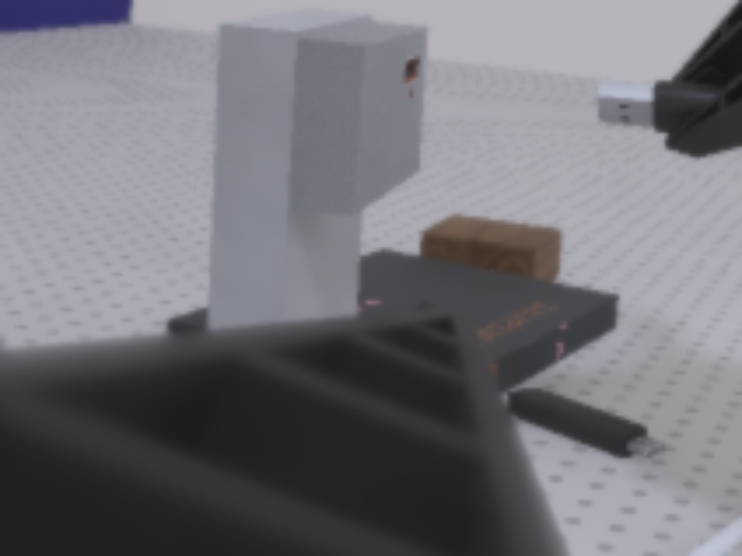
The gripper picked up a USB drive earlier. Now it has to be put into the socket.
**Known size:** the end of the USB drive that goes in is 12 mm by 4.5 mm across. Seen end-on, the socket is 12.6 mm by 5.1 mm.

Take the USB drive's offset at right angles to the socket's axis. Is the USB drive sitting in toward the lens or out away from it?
in

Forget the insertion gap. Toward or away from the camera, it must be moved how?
Away from the camera

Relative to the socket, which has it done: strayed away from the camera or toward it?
toward

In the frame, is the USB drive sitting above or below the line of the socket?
Below

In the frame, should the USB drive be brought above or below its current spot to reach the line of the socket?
Above
